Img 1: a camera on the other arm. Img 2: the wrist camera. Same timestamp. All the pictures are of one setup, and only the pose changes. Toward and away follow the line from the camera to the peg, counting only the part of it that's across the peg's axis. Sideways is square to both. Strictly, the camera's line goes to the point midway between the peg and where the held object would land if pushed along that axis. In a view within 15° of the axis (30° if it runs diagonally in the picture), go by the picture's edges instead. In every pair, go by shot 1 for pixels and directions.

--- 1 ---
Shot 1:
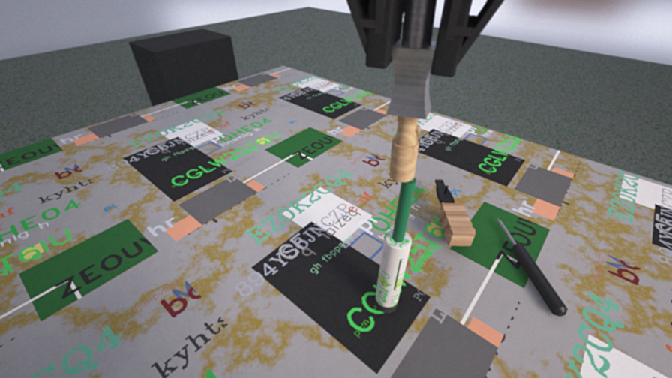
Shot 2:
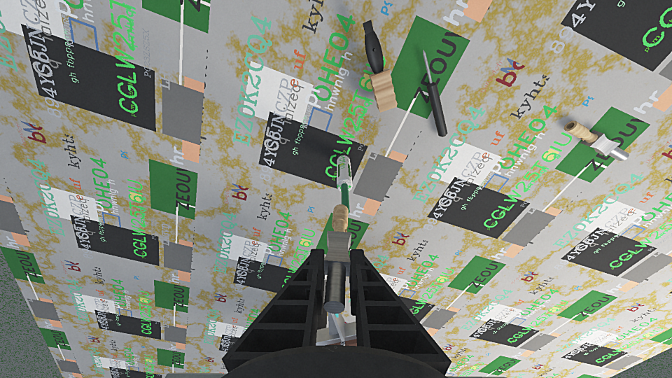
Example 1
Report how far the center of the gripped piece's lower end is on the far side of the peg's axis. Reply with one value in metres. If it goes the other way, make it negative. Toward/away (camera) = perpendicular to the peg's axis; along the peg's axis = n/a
0.0015

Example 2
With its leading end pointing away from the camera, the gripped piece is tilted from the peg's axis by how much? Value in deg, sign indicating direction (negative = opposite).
0

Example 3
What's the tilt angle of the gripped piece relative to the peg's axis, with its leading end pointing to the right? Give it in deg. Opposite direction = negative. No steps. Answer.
3
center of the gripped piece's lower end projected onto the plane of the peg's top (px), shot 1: [401, 176]
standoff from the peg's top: 0.0004 m

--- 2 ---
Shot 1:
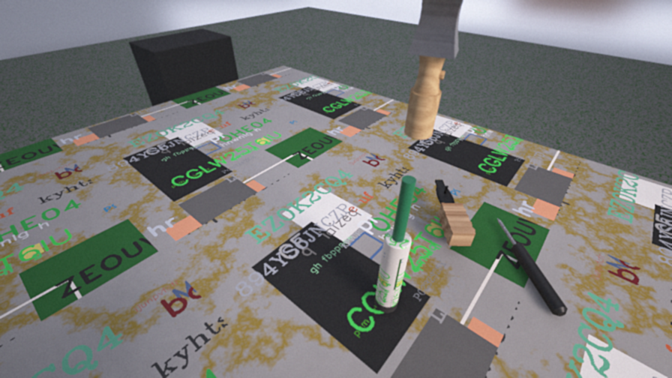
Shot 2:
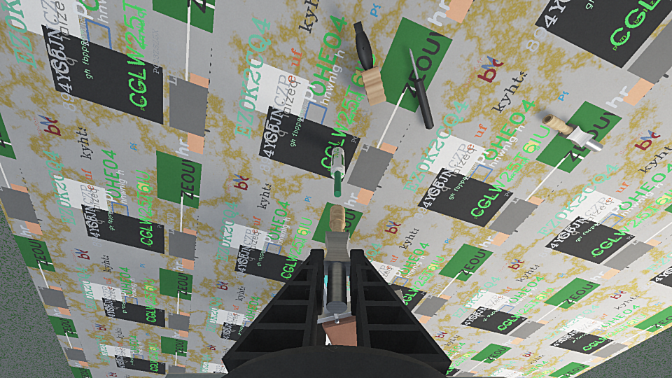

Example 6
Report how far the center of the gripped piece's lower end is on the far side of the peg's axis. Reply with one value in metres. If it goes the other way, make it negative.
0.0000

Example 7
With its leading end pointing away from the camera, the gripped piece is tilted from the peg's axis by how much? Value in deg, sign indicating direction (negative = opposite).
0

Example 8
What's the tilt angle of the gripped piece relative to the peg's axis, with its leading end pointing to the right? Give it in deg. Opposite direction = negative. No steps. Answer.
0
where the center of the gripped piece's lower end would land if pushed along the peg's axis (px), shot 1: [409, 179]
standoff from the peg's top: 0.0223 m

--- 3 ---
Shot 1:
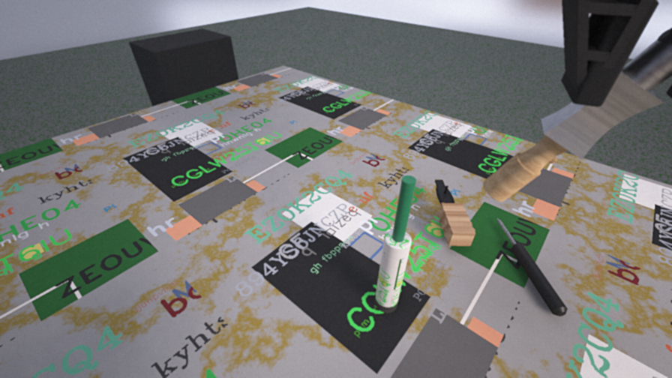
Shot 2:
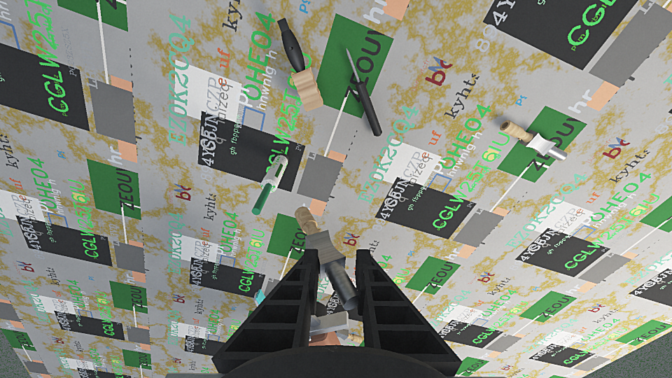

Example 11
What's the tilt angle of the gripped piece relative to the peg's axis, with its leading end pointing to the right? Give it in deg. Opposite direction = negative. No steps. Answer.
-26
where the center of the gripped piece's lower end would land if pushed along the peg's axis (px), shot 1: [491, 195]
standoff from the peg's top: 0.0024 m
